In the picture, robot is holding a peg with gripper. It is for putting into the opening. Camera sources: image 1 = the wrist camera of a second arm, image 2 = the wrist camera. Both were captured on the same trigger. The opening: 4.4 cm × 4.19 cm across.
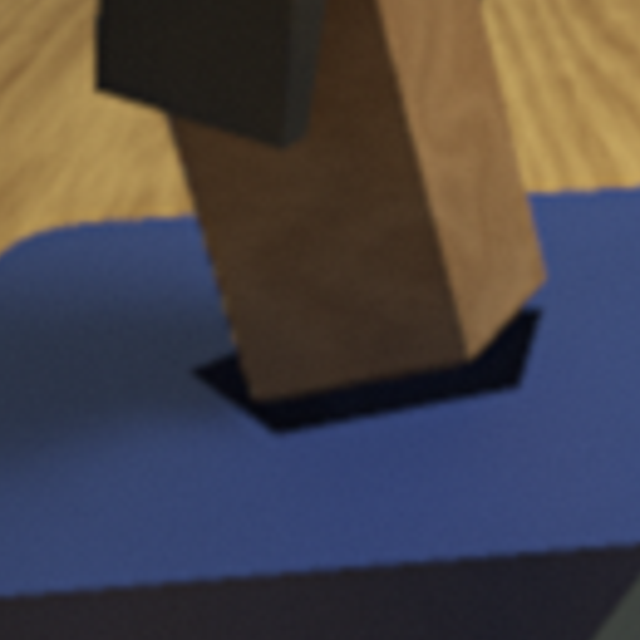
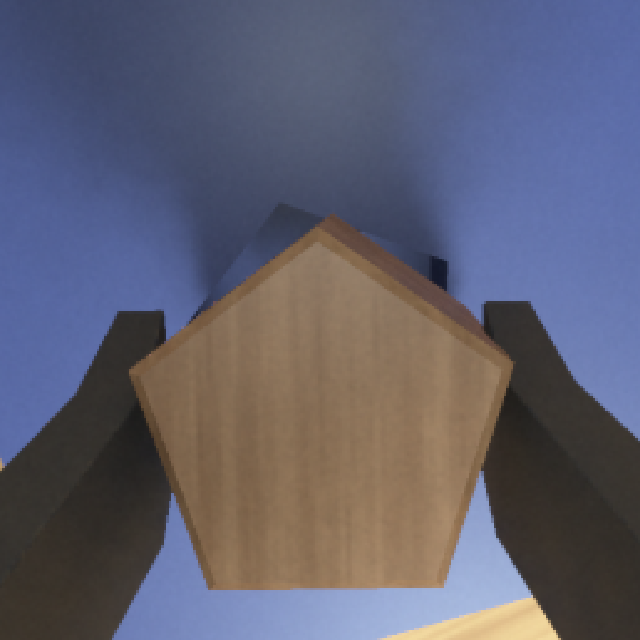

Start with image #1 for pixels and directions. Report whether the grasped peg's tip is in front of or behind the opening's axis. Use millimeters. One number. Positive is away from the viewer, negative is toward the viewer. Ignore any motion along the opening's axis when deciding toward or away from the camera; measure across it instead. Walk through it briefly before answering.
Image #1: leading end at (386, 334), opening at (379, 357)
Image #2: leading end at (335, 350), opening at (323, 345)
Let g be the gap along the axis, d the offset away from image #1's camera, and s the offset to the right in image #1
s ≈ 1.2 mm
In image #1 it looks 2.6 mm out along the axis: 0.93 g + 0.35 d = 2.6
In image #2 it looks 1.9 mm across the axis (right is positive): 0.86 d + 0.5 s = 1.9
Solving: g = 2.2 mm, d = 1.5 mm
Answer: 1.5

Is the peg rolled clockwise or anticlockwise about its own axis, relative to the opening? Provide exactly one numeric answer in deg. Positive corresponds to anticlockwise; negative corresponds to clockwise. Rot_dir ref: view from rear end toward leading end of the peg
-15

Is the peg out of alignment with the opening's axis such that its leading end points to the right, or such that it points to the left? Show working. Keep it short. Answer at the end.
Leading end at (386, 334)
30 mm back along its center line: (322, 103)
If it were straight, that would be at (351, 100)
The difference has a component of 28.7 px to the left
At about 8.87 px/mm, that's 28.7 / 8.87 = 3.2 mm
Its rear end leans asin(3.2 / 30) = 6° that way, so its leading end points to the right
Answer: Right
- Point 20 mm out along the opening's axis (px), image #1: (356, 203)
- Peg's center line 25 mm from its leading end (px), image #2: (331, 376)
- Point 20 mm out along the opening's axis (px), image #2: (323, 379)
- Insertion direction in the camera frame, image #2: [-0.01, -0.19, 0.98]
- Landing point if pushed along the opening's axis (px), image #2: (335, 346)
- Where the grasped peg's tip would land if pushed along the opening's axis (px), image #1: (388, 351)
